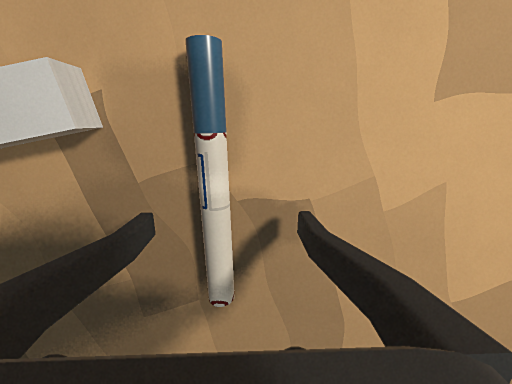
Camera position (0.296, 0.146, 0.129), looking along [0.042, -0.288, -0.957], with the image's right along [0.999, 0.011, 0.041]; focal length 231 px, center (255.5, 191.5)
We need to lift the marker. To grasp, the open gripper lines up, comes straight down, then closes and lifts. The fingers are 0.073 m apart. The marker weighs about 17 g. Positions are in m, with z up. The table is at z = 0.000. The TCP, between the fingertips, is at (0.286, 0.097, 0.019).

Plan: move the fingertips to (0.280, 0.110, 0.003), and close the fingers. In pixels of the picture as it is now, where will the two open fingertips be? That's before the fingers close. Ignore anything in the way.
(152, 189) and (283, 188)

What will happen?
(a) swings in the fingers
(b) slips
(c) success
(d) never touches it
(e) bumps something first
c
